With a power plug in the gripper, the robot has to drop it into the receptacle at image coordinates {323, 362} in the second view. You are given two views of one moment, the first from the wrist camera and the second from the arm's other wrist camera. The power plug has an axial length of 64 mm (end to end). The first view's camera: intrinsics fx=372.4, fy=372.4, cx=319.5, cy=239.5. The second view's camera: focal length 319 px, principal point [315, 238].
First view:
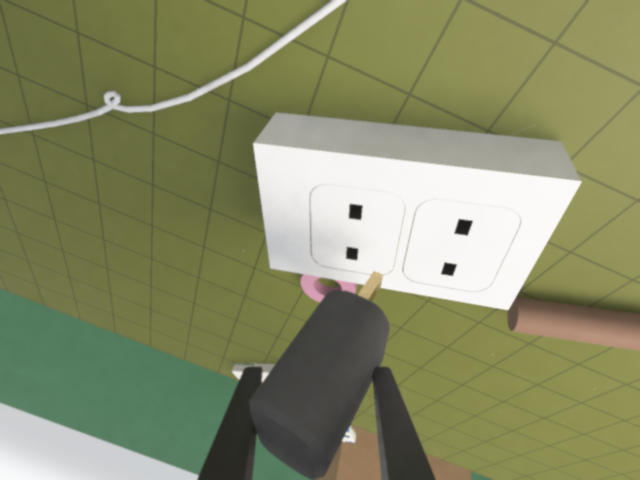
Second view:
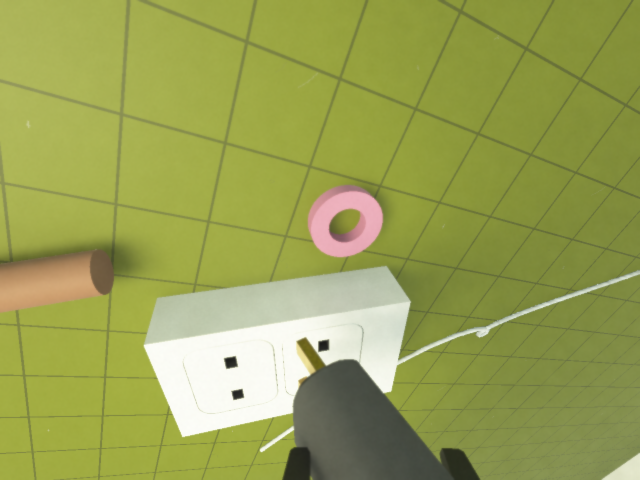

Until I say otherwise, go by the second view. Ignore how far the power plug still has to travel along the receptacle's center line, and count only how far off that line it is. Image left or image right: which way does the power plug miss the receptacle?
Image left

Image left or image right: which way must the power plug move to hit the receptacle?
Image right

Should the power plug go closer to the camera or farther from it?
Farther

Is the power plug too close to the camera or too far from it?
Too close

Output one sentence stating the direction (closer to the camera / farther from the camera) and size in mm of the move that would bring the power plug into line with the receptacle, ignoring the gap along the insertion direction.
Move it 20.8 mm farther from the camera.

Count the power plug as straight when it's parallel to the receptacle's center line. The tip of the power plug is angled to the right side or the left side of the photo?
It is angled to the left side.
